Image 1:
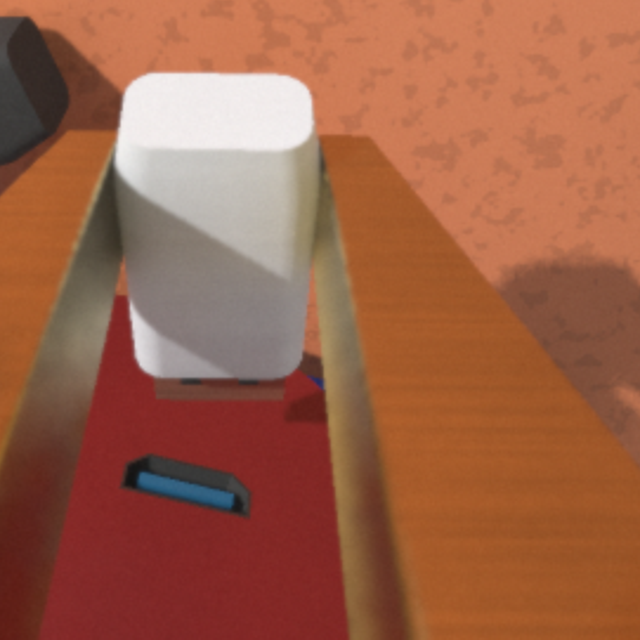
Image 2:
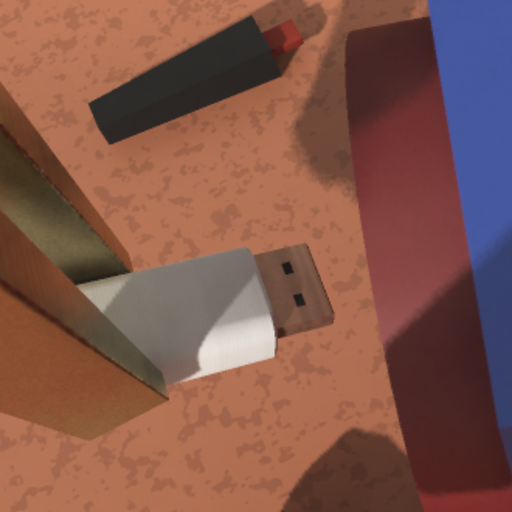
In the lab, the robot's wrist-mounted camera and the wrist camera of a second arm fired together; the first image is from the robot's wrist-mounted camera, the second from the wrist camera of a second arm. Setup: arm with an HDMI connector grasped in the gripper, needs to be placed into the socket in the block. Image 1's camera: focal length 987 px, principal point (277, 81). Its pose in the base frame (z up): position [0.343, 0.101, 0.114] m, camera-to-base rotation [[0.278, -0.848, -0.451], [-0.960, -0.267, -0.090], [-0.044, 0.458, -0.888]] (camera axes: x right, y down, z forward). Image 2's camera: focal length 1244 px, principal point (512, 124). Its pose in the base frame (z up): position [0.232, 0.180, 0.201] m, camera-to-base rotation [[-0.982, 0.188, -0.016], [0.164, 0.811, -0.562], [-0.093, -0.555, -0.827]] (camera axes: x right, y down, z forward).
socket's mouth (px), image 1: (188, 483)
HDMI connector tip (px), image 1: (220, 382)
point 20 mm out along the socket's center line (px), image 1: (232, 358)
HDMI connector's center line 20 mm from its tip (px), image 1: (219, 280)
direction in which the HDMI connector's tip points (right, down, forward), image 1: [-0.03, 0.71, 0.70]
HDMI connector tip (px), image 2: (320, 286)
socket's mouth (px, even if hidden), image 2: (404, 261)
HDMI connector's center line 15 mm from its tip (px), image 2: (223, 310)
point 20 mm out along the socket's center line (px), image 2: (274, 286)
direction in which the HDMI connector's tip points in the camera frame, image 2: [0.90, -0.19, 0.38]
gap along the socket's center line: 14 mm
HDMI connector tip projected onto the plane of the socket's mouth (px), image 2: (407, 269)
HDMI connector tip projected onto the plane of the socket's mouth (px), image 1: (191, 464)
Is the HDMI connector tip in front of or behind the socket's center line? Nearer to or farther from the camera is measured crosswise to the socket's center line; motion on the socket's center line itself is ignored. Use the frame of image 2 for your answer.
behind
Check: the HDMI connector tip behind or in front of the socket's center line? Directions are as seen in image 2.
behind
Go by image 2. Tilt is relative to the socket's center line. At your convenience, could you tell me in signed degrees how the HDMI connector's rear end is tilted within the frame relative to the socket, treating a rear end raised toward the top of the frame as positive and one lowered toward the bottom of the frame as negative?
-3°
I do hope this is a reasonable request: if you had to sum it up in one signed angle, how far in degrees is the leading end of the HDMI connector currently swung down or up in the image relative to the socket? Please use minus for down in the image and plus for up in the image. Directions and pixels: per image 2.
+3°
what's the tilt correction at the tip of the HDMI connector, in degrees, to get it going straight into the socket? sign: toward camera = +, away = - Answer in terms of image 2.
+21°
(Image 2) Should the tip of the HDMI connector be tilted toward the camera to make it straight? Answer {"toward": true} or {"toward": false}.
{"toward": true}
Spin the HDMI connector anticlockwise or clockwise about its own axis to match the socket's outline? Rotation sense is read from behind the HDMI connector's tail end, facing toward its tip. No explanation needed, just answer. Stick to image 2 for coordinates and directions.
clockwise
